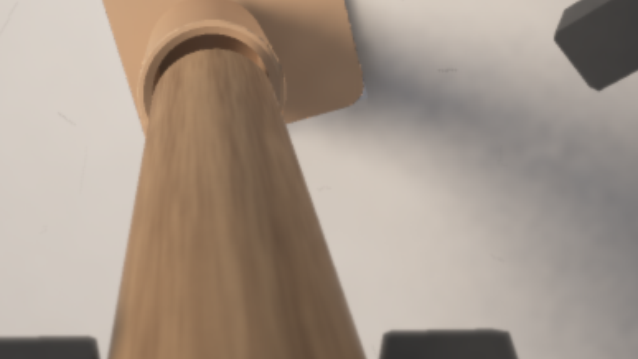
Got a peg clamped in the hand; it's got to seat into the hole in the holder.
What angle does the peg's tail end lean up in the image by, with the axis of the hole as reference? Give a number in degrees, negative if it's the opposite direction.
-3
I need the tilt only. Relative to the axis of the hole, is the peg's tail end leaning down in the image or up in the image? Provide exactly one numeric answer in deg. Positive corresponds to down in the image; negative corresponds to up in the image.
+3
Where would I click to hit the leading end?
(214, 109)
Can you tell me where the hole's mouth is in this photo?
(212, 93)
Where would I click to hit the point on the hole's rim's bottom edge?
(212, 150)
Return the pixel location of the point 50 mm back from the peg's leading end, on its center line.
(223, 222)
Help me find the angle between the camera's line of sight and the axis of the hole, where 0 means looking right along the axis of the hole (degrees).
15 degrees
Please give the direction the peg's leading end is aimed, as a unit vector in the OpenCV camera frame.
[-0.07, -0.24, 0.97]
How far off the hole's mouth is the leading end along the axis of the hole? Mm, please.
Unclear when looking along the axis: about 9 to 27 mm. A look from the side would help.
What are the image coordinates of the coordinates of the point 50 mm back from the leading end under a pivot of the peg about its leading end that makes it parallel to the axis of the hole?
(226, 205)
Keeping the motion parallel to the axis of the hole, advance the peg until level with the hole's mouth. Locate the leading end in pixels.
(212, 94)
